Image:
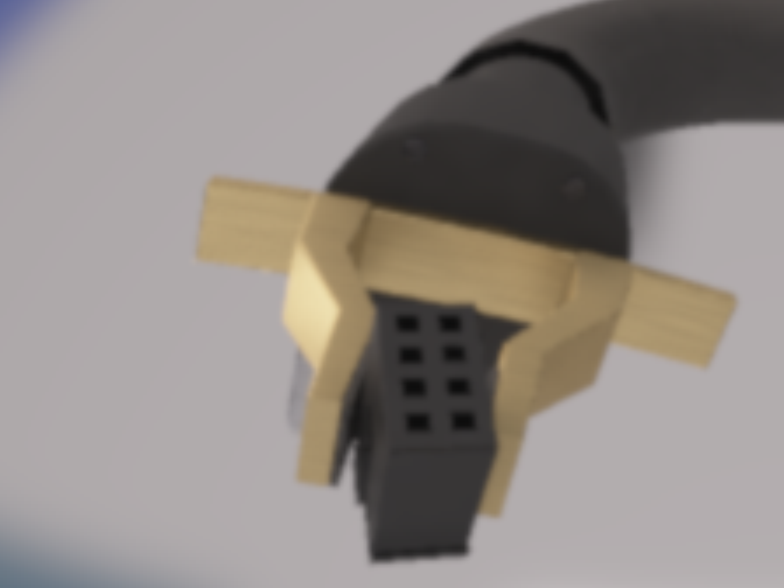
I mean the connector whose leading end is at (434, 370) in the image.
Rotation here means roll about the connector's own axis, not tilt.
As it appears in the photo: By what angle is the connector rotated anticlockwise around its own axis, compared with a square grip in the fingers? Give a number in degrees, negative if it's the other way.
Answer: 17
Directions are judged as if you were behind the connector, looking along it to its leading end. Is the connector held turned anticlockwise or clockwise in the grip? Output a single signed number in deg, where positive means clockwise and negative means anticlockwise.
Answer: 17
